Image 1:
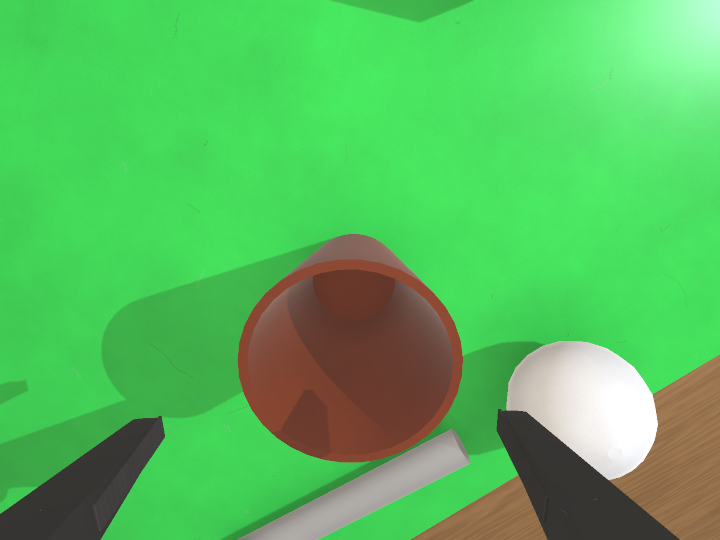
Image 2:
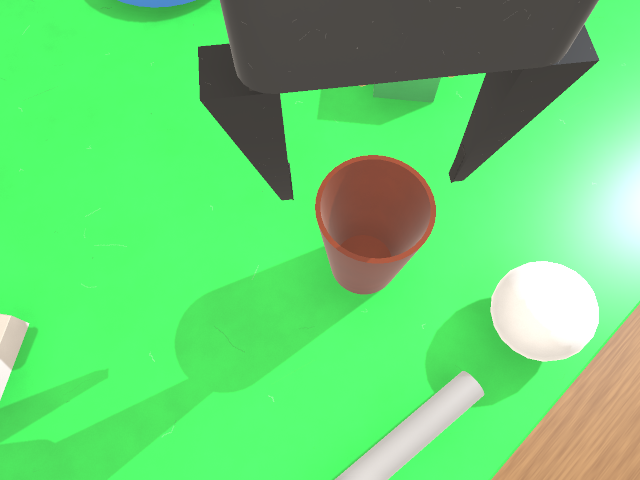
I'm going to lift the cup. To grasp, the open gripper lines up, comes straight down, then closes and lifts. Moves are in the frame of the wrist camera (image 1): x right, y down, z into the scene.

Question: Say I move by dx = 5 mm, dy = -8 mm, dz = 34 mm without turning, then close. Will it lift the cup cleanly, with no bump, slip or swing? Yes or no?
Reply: Yes

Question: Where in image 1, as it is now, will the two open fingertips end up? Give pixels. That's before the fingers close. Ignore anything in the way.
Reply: (219, 370) and (479, 365)

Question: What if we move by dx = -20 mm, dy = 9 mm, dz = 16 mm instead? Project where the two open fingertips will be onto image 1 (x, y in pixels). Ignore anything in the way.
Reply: (123, 435) and (417, 429)

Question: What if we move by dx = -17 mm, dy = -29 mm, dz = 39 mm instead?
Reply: (165, 312) and (417, 306)

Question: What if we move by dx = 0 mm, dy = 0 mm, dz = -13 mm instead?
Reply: (140, 444) and (513, 437)

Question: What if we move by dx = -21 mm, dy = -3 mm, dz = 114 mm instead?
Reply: (221, 345) and (392, 341)

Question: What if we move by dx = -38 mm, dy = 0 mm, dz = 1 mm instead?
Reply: (32, 425) and (362, 418)

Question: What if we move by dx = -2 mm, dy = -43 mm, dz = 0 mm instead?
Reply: (158, 275) and (491, 268)

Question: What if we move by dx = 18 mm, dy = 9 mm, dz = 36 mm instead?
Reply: (258, 415) and (514, 410)

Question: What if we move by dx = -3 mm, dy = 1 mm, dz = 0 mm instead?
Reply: (154, 430) and (488, 424)
